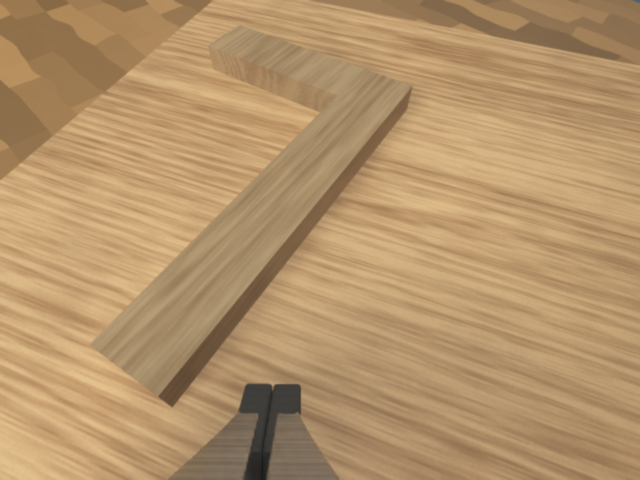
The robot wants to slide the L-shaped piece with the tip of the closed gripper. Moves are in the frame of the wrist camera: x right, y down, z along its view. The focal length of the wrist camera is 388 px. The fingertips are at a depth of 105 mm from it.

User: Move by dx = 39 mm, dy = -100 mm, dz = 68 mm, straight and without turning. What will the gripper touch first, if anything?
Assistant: The L-shaped piece

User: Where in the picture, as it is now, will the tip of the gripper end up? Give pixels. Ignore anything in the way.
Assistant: [378, 117]

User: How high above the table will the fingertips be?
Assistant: 11 mm

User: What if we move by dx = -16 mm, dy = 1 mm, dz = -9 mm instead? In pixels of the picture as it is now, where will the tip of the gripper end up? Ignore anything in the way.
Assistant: [203, 425]
